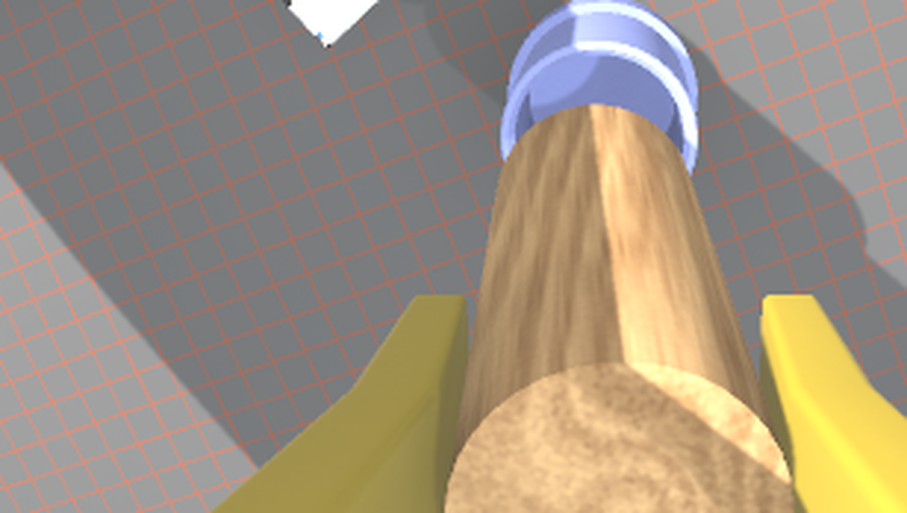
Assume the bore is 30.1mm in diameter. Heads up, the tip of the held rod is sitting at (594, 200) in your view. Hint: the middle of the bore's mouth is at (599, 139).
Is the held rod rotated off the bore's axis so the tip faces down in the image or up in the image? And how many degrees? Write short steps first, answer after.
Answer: Tip at (594, 200)
50 mm back along its center line: (604, 330)
If it were straight, that would be at (585, 322)
The difference has a component of 8.6 px down in the image
At about 8.41 px/mm, that's 8.6 / 8.41 = 1.0 mm
Its rear end leans asin(1.0 / 50) = 1° that way, so its tip points up in the image
Answer: Up, 1°
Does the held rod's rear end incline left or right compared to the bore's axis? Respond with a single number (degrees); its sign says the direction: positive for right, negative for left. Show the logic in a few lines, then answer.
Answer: Tip at (594, 200)
50 mm back along its center line: (604, 330)
If it were straight, that would be at (585, 322)
The difference has a component of 19.6 px right
At about 9.01 px/mm, that's 19.6 / 9.01 = 2.2 mm
Its rear end leans asin(2.2 / 50) = 3° that way, so its tip points left
Answer: +3
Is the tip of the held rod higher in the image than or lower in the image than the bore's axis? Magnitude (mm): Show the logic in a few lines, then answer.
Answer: Tip at (594, 200), bore at (599, 139)
Gap along the axis ≈ 40.1 mm
Pushed straight in, it lands at (599, 139)
Its miss has a component of 0.1 px down in the image
Scale that way ≈ 5.54 px/mm
Offset = 0.1 / 5.54 = 0.0 mm
Answer: 0.0 mm
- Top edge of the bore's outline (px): (598, 55)
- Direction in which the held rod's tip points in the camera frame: [-0.04, -0.28, 0.96]
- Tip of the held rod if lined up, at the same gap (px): (594, 200)
